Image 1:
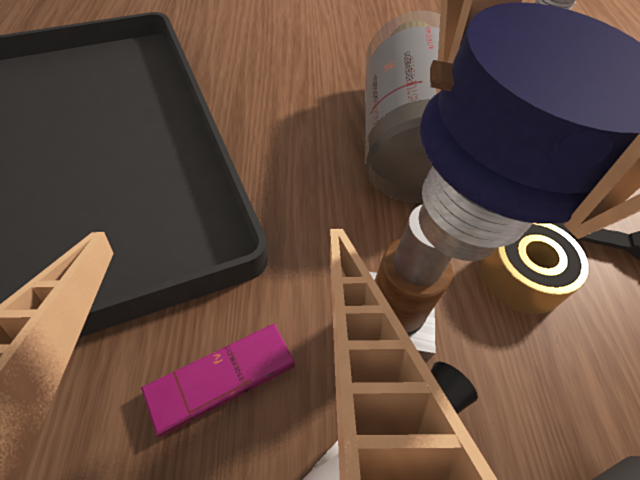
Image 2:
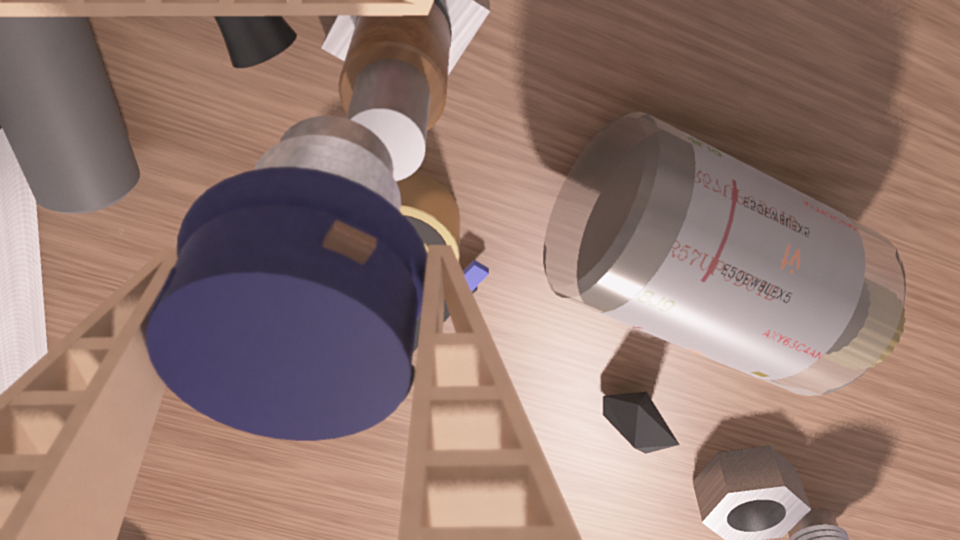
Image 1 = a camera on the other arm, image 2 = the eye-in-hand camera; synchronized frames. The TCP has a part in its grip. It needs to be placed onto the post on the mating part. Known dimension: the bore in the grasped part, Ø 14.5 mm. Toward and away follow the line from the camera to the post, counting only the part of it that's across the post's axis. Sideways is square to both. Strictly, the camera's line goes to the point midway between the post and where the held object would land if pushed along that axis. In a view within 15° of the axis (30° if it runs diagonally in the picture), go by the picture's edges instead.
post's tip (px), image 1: (437, 225)
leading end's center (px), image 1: (458, 226)
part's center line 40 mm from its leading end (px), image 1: (568, 66)
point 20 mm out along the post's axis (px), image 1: (465, 168)
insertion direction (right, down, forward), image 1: [-0.05, 0.56, 0.82]
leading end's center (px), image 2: (335, 164)
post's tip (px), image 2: (382, 146)
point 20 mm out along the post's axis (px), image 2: (370, 216)
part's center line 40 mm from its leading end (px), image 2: (282, 358)
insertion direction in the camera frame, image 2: [0.00, -0.64, 0.77]
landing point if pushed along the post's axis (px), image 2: (342, 137)
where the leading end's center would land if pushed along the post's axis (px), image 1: (446, 247)
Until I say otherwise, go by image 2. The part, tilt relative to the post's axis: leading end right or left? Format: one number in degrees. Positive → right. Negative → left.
0.5
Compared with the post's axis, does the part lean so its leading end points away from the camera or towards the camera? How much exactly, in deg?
towards, 3.9 deg
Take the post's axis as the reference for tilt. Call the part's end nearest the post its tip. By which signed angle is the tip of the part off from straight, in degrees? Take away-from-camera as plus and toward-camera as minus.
-3.9°
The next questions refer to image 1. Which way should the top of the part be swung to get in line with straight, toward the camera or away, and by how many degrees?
Toward the camera, 2.1°
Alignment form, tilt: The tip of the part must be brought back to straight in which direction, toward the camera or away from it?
The tip must be brought back 2.1° away from the camera.
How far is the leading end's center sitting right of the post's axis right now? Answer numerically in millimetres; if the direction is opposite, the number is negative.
4
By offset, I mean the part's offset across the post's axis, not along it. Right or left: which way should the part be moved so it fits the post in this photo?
left
